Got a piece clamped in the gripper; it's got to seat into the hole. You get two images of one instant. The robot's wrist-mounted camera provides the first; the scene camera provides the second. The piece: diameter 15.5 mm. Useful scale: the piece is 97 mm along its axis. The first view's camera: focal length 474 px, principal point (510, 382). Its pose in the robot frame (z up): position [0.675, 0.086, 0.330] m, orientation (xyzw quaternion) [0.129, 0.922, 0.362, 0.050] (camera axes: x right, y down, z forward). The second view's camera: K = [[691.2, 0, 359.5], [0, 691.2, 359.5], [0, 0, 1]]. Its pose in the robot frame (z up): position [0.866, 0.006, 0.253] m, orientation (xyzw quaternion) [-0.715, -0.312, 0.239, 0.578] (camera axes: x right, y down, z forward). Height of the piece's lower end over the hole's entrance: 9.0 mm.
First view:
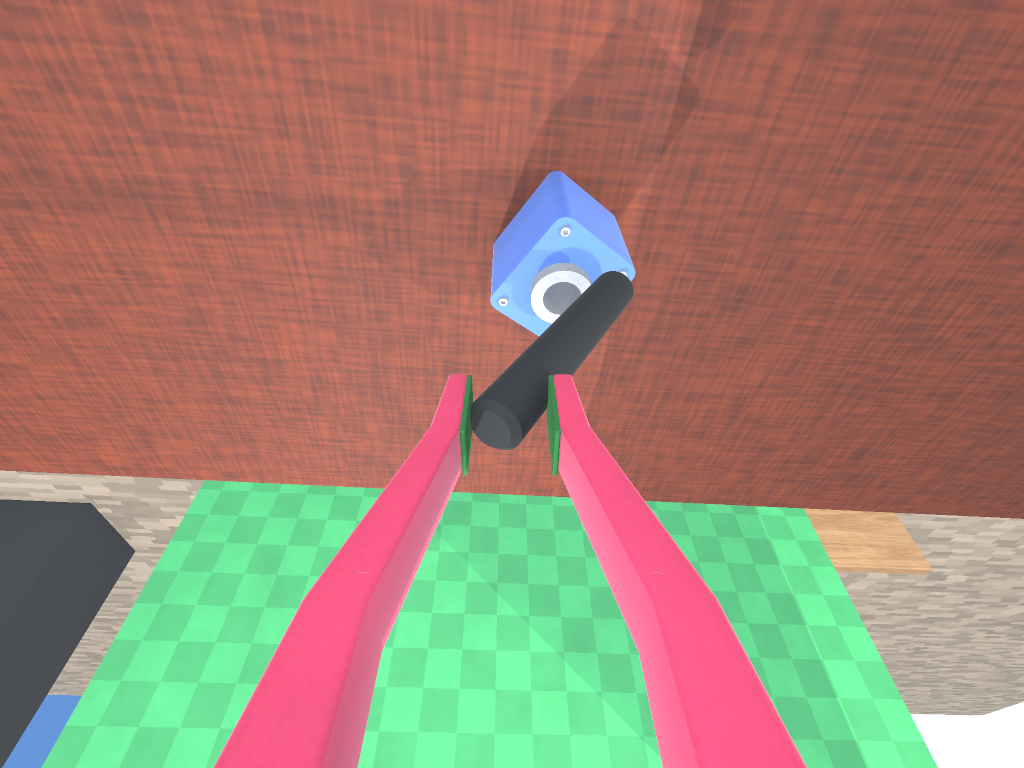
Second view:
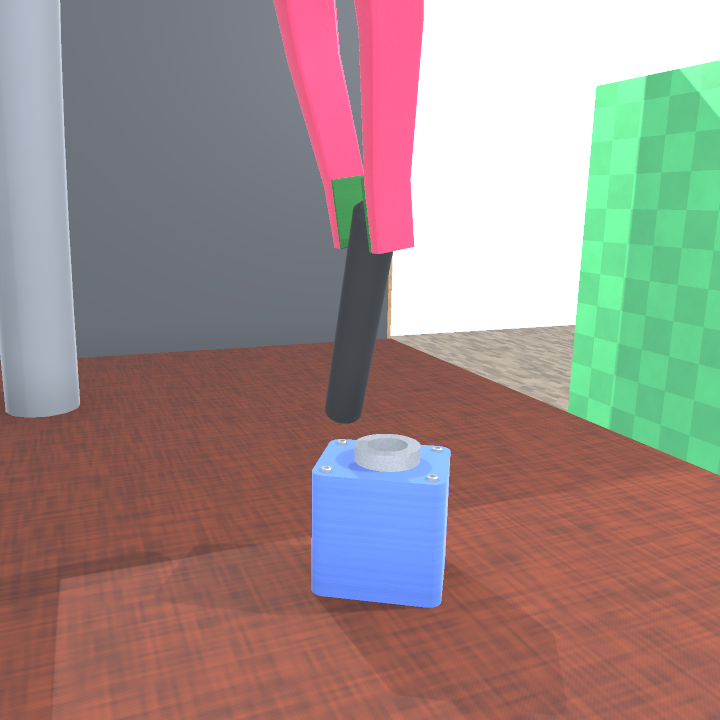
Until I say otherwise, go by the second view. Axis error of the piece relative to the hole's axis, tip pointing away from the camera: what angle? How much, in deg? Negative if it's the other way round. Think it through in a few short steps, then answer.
If it were straight, the piece would be seen about 73° from end-on
It's seen about 44° from end-on
Its rear end leans 73 - 44 = 29° nearer to the camera, so its tip points further from the camera
Final answer: 29
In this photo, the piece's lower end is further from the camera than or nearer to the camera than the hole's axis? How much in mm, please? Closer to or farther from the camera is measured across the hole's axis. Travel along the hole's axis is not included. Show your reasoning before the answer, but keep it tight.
The second view: tip at (342, 413), hole at (387, 444)
The first view: tip at (615, 288), hole at (562, 298)
Let g be the gap along the axis, d the offset away from the second view's camera, and s the offset to the right in the second view
s ≈ -18.6 mm
In the second view it looks 12.3 mm out along the axis: 0.94 g + 0.33 d + 0.01 s = 12.3
In the first view it looks 21.1 mm across the axis (right is positive): 0.77 d - 0.64 s = 21.1
Solving: g = 9.1 mm, d = 11.9 mm
Final answer: further, 11.9 mm
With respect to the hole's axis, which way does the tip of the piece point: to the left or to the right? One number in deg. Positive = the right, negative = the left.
-7
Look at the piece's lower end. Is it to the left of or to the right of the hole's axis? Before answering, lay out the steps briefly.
Tip at (342, 413), hole at (387, 444)
Gap along the axis ≈ 9.0 mm
Pushed straight in, it lands at (342, 433)
Its miss has a component of 45.3 px to the left
Scale that way ≈ 2.44 px/mm
Offset = 45.3 / 2.44 = 18.6 mm
Final answer: left
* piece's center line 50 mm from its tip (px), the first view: (565, 345)
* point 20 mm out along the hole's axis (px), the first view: (566, 326)
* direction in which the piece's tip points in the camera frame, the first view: [0.48, -0.50, 0.72]
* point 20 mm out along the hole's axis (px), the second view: (389, 396)
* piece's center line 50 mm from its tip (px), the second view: (358, 319)
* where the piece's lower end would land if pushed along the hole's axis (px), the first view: (611, 276)
